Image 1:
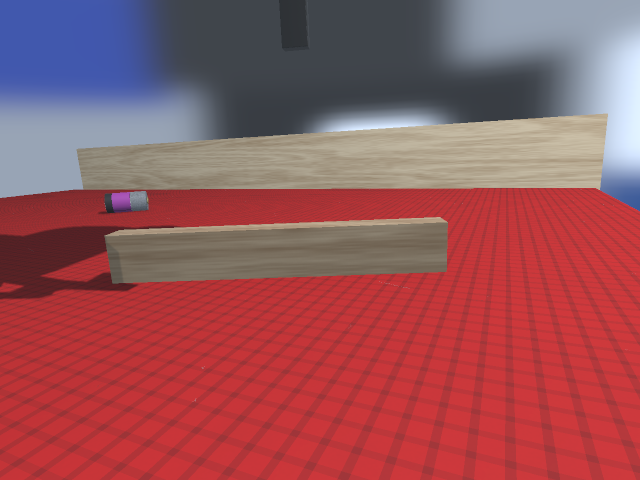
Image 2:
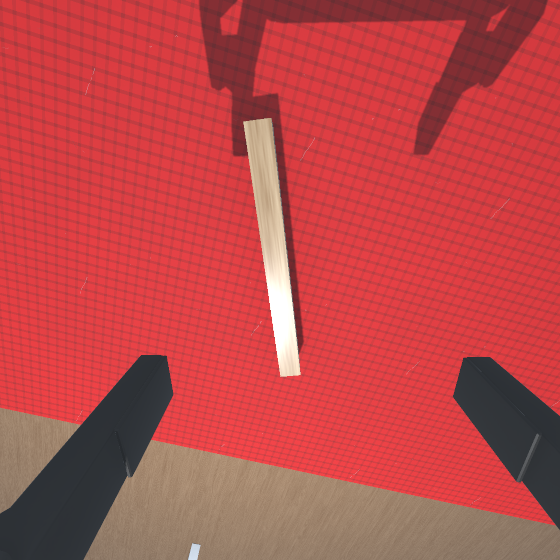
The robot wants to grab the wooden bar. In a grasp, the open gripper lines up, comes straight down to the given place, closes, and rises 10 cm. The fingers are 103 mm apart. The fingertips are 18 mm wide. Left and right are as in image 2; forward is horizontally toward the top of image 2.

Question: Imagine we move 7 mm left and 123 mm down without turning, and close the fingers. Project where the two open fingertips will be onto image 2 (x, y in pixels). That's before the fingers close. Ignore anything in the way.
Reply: (222, 267) and (356, 267)

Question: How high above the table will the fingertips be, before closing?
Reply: 14 mm

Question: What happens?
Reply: It's held firmly, and lifts cleanly.

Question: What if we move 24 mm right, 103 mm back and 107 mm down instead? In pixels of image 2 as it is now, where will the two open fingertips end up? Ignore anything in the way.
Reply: (263, 390) and (385, 391)

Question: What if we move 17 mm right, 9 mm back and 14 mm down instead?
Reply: (225, 370) and (474, 372)
